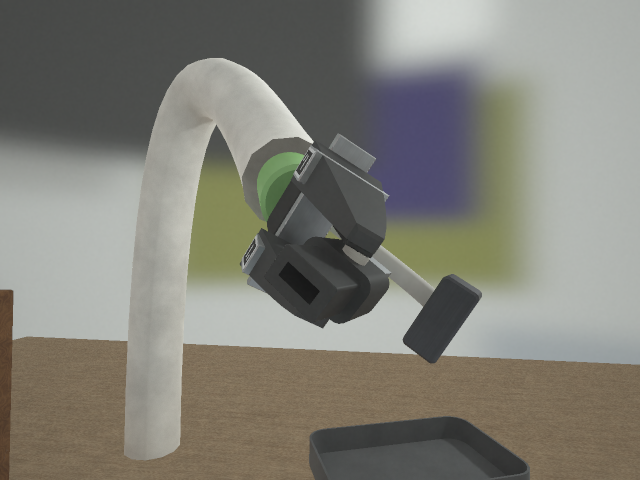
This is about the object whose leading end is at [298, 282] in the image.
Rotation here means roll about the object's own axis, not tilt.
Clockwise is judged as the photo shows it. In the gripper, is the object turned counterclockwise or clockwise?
Clockwise

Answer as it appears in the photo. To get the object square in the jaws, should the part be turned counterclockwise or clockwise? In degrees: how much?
Counterclockwise, 3°
